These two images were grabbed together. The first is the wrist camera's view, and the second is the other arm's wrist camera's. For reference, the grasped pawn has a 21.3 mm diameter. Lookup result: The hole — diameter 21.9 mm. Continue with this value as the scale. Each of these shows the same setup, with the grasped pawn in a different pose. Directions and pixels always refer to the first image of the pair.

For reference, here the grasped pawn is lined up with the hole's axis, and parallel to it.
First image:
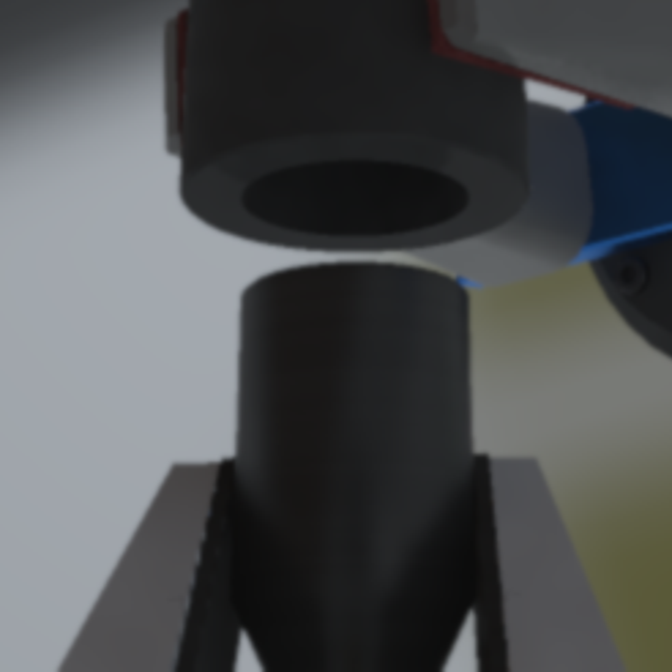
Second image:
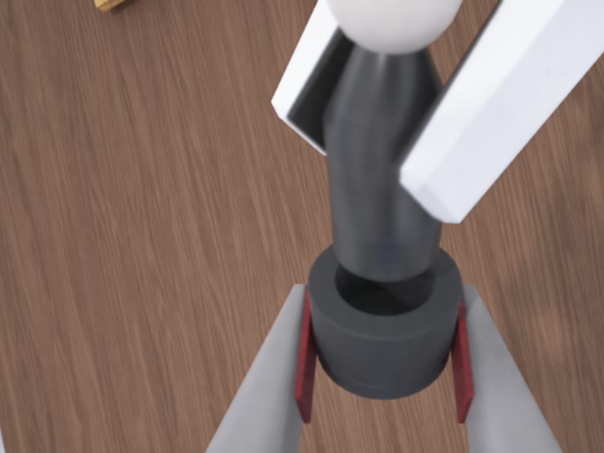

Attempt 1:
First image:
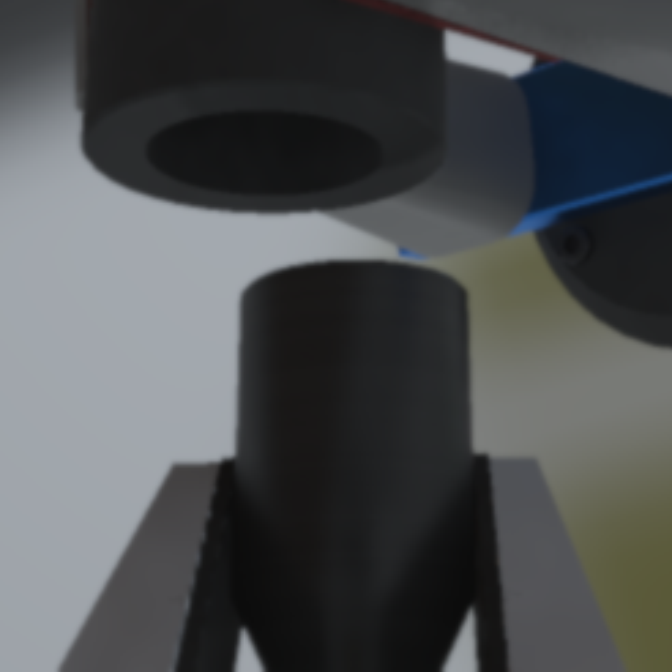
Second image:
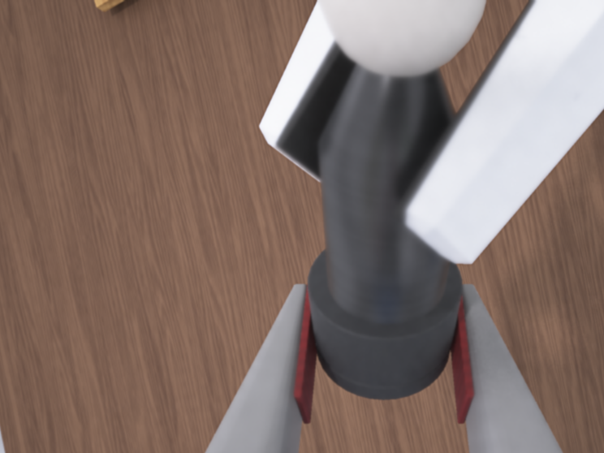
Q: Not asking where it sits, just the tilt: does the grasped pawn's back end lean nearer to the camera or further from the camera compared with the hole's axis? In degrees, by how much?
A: Nearer, 1 deg
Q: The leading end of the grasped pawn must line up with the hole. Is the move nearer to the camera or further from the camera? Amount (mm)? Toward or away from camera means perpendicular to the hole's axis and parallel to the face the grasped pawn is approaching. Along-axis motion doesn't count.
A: Nearer, 7.8 mm
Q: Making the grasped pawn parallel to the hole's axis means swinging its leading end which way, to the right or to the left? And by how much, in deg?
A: 0 deg
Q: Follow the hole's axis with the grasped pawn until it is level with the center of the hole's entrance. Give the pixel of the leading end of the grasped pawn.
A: (355, 185)
